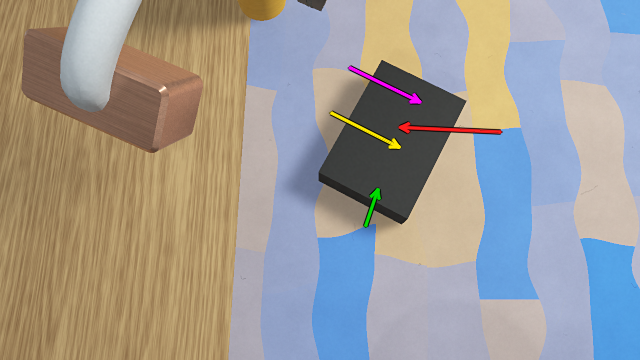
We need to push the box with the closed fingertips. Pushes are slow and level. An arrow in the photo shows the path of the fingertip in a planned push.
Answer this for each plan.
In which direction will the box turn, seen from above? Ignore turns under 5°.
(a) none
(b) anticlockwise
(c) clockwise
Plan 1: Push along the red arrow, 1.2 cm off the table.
b
